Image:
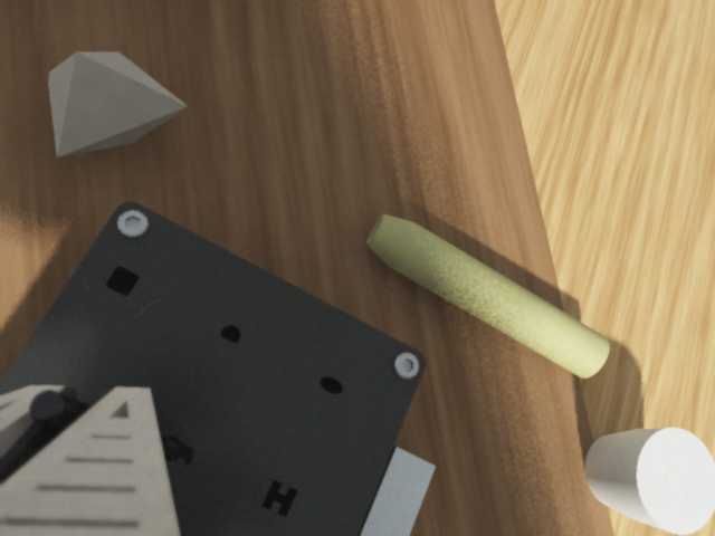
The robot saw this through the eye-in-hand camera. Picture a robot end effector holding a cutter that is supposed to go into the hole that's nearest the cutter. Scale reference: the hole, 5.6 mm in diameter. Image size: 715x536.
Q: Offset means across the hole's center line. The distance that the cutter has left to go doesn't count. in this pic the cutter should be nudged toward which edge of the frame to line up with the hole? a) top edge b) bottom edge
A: a
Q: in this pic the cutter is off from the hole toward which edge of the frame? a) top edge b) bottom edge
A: b
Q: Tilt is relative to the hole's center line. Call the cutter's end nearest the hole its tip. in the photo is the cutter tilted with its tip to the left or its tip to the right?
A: right
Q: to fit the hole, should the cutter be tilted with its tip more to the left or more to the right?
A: left
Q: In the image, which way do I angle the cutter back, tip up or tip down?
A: Tip up
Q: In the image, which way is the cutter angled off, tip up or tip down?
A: Tip down
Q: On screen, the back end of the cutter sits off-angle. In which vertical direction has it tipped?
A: Up
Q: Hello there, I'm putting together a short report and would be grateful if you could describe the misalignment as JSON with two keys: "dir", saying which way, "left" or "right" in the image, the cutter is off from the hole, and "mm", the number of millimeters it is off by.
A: {"dir": "right", "mm": 4.4}
